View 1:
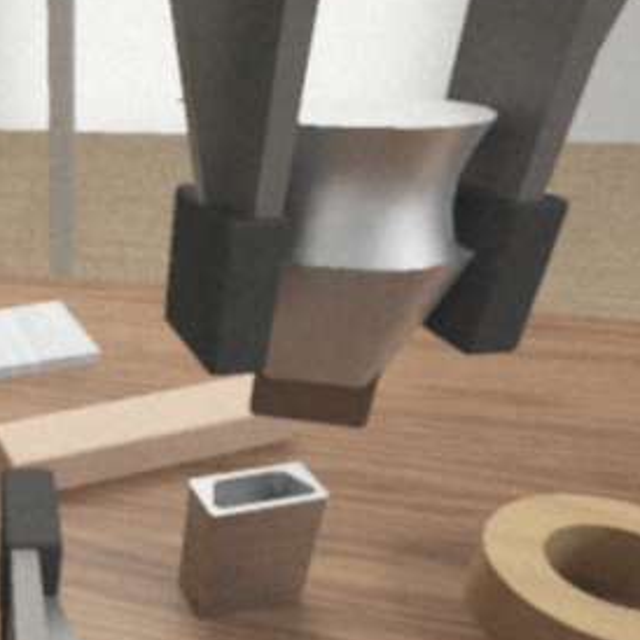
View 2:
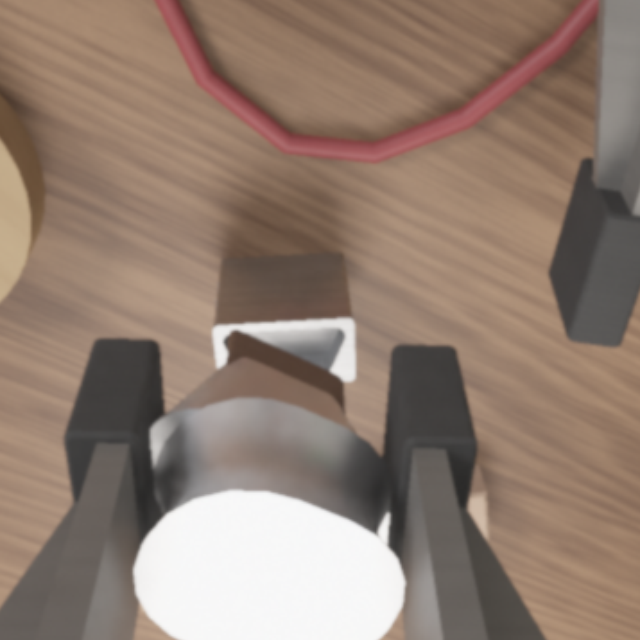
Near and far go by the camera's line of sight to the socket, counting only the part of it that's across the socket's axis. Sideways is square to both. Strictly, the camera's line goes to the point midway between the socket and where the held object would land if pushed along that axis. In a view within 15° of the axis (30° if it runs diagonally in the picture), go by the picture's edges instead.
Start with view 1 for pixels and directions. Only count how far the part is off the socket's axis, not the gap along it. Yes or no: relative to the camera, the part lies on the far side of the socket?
No

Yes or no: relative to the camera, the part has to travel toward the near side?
No

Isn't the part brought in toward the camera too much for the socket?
Yes

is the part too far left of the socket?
no

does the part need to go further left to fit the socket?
yes

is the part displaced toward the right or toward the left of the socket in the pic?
toward the right

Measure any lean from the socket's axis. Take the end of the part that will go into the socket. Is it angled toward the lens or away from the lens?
Toward the lens

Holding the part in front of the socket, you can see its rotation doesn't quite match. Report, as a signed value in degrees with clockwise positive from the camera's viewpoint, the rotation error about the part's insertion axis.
+31 degrees
